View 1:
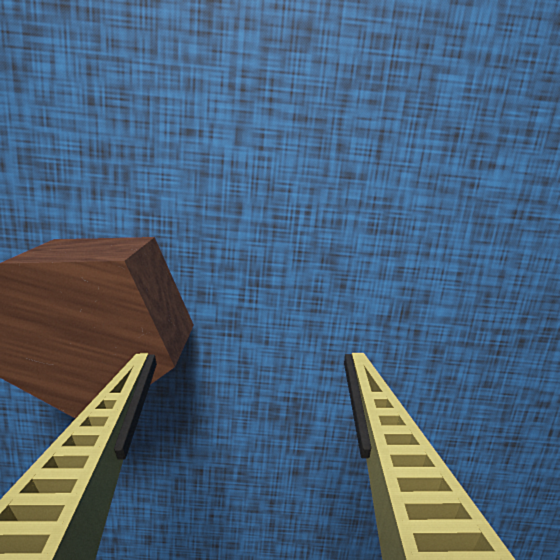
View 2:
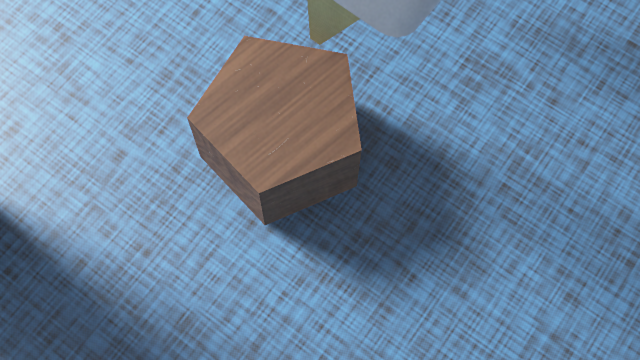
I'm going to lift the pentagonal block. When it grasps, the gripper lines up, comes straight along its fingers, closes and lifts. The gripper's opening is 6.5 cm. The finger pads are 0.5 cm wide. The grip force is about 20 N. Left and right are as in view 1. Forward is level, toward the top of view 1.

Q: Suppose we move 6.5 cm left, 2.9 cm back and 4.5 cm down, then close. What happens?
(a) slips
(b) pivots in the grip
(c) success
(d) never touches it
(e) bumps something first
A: a

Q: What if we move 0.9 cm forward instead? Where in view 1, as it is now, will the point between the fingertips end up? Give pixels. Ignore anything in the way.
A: (249, 334)

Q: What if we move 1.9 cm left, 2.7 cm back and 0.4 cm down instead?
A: (200, 417)

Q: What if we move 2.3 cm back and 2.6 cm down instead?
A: (255, 379)

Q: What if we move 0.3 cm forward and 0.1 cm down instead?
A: (250, 349)

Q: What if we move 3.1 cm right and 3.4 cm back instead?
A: (337, 439)

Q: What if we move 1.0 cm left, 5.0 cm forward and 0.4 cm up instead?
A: (213, 216)
